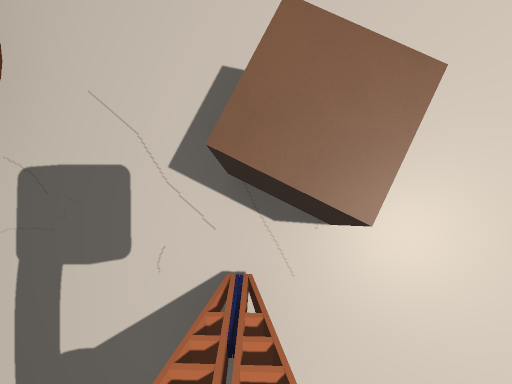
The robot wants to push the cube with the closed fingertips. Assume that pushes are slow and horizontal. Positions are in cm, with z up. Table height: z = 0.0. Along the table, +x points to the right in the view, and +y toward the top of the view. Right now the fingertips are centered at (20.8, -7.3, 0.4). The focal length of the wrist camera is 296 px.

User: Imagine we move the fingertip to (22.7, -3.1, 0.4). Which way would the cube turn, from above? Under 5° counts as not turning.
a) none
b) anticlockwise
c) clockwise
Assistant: a

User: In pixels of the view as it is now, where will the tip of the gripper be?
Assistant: (284, 180)
